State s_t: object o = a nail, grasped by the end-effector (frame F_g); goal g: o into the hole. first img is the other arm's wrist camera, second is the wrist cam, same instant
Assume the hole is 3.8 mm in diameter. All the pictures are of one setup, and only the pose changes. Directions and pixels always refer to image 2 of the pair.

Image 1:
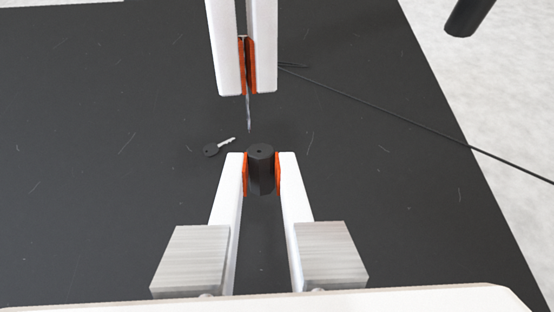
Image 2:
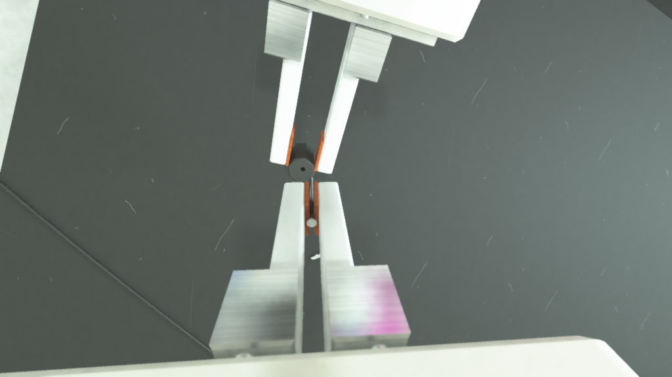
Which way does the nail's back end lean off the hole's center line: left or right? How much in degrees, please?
0°
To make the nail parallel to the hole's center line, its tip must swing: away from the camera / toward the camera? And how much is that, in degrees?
0°
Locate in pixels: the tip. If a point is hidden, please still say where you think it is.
(311, 176)
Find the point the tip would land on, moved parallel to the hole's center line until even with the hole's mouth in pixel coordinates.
(311, 166)
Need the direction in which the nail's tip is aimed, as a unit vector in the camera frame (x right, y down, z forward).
[-0.08, -0.47, 0.88]

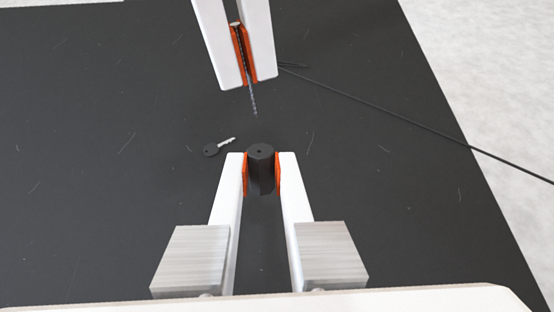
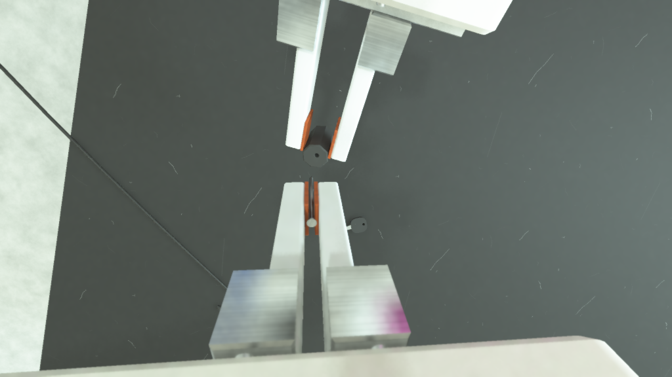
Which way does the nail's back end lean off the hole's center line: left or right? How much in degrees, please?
Right, 8°
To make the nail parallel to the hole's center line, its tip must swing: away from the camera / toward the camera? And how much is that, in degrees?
Toward, 11°
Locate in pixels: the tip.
(311, 176)
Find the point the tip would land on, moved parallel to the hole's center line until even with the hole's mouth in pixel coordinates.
(316, 158)
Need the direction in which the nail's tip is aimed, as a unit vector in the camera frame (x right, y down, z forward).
[-0.08, -0.47, 0.88]

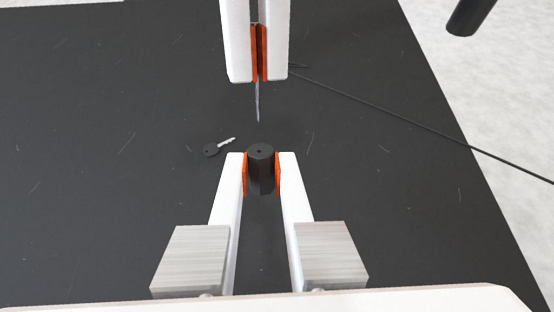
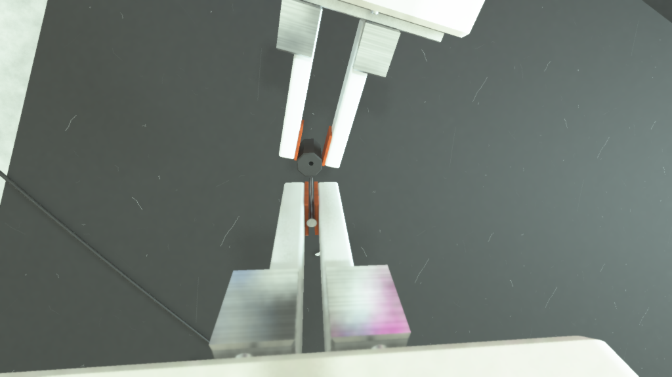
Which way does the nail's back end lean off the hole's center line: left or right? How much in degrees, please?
0°
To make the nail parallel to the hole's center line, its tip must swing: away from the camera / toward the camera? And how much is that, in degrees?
0°
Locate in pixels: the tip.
(311, 176)
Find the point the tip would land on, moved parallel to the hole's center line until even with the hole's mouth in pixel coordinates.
(311, 163)
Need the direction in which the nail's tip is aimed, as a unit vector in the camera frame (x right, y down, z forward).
[-0.08, -0.47, 0.88]

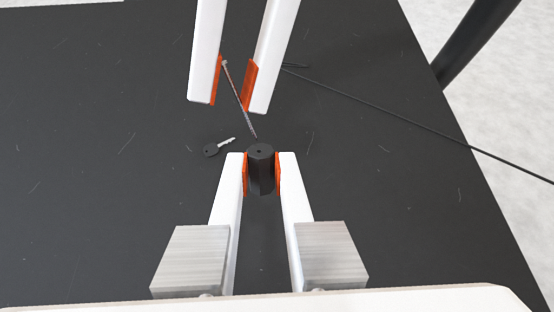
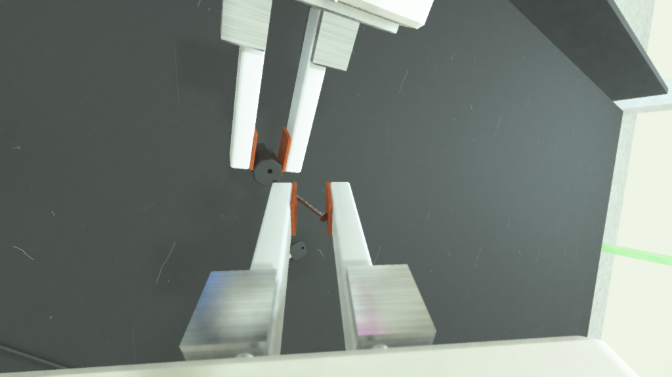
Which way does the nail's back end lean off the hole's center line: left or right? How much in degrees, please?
Right, 17°
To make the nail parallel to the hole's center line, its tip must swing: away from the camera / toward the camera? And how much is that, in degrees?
Away, 6°
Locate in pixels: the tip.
(273, 179)
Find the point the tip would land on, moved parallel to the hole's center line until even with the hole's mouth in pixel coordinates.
(271, 175)
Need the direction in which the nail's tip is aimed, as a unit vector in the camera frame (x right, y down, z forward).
[-0.65, -0.38, 0.66]

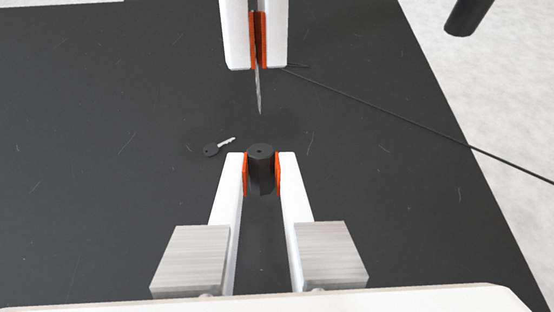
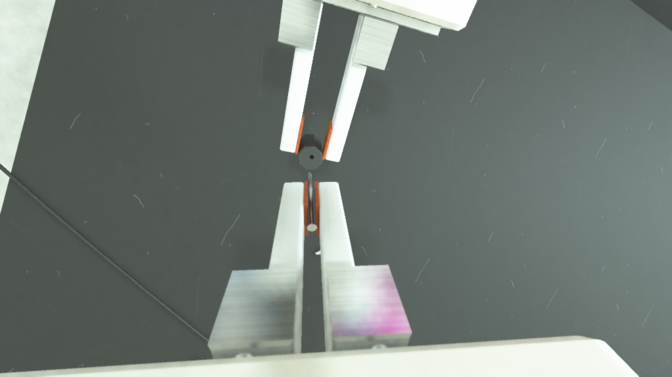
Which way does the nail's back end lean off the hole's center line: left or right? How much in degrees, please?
Right, 1°
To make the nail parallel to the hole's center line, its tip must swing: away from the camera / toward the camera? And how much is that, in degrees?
Away, 8°
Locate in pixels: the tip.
(309, 171)
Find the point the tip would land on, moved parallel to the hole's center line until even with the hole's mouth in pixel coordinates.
(309, 157)
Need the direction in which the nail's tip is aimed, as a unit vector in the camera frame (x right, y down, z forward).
[-0.10, -0.58, 0.81]
